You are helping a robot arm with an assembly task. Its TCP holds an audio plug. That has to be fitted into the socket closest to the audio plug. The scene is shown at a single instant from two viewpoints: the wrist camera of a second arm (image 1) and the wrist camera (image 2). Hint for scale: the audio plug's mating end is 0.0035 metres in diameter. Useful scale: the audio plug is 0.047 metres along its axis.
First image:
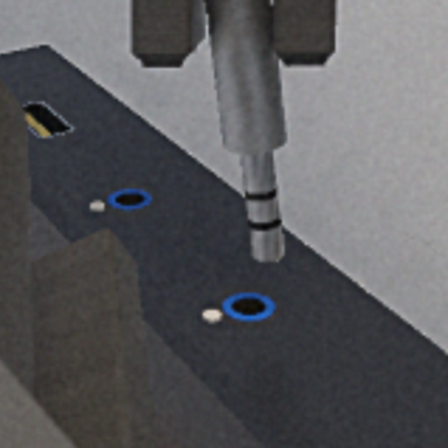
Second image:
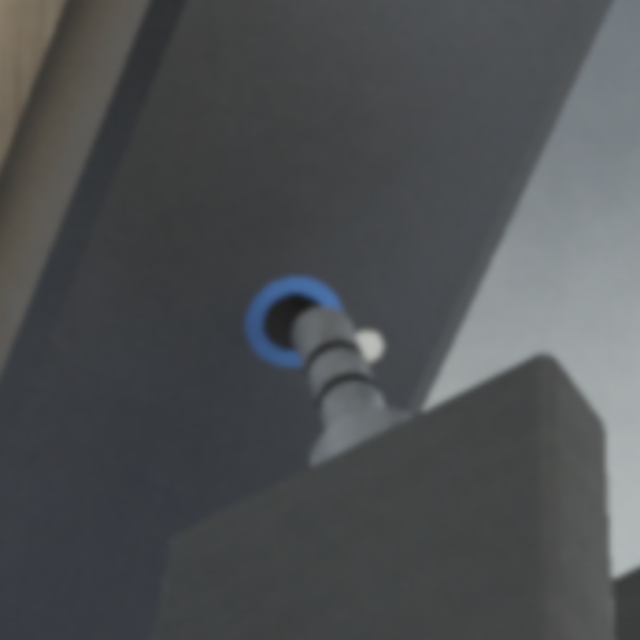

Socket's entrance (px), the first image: x=248, y=306
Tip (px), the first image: x=269, y=257
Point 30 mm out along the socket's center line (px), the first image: x=247, y=64
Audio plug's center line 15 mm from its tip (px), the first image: x=254, y=133
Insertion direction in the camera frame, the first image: [0.08, 0.91, 0.41]
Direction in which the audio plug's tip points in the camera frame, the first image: [0.17, 0.92, 0.35]
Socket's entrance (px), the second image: x=294, y=321
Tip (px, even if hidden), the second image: x=320, y=328
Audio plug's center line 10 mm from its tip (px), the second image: x=356, y=421
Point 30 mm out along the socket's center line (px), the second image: x=392, y=564
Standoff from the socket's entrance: 7.6 mm
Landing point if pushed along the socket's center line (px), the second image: x=298, y=276
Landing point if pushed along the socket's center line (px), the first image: x=269, y=316
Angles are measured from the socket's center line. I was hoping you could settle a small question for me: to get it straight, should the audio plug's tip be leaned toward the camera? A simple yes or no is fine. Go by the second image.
No
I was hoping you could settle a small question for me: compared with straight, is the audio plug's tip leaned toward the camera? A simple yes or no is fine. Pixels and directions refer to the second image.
Yes
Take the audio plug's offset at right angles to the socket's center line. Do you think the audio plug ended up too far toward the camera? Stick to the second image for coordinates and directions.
Yes
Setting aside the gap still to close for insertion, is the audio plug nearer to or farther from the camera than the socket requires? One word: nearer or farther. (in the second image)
nearer
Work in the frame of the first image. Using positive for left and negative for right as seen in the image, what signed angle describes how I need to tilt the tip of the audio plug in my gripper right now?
6.0°
